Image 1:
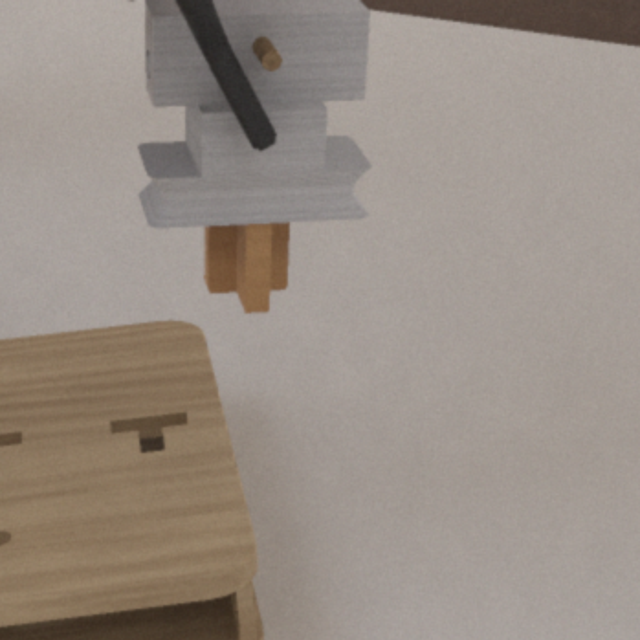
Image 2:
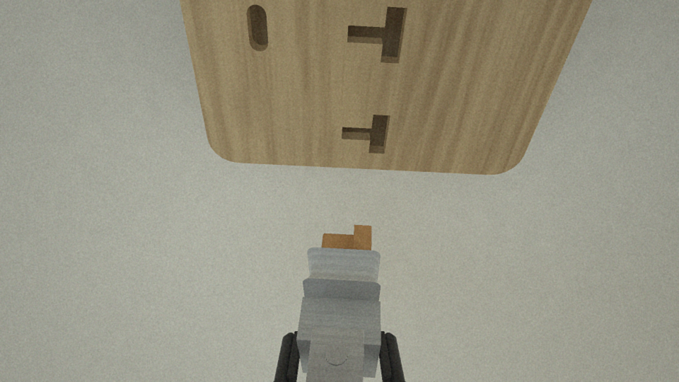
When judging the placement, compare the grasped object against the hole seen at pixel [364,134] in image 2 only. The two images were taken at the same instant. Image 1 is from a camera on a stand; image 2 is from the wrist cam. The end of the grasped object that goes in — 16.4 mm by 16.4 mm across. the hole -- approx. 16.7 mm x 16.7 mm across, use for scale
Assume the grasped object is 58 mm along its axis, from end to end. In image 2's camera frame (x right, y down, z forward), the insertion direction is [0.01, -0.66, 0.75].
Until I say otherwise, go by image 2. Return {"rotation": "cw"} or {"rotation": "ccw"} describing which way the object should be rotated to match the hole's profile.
{"rotation": "cw"}
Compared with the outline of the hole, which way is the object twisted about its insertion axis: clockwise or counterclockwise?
It's twisted counterclockwise.
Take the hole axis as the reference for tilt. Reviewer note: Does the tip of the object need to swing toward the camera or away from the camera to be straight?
The tip needs to swing 5° away from the camera.
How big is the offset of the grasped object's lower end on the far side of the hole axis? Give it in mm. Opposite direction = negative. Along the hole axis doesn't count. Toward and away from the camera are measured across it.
22.4
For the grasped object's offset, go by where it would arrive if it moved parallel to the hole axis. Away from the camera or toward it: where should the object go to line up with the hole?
Toward it
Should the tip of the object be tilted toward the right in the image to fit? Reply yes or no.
no
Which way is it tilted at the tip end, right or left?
right
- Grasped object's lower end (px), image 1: (250, 296)
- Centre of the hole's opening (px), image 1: (150, 433)
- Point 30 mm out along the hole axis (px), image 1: (135, 303)
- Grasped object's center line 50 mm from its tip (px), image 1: (255, 49)
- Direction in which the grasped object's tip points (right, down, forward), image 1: [-0.02, 0.87, 0.50]
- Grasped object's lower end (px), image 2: (346, 238)
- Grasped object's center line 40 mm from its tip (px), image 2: (338, 354)
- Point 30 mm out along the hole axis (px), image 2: (367, 187)
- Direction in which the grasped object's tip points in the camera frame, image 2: [0.07, -0.72, 0.69]
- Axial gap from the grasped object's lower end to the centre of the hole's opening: 30.7 mm
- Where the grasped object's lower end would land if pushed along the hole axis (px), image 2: (346, 181)
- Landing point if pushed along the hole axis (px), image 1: (260, 431)
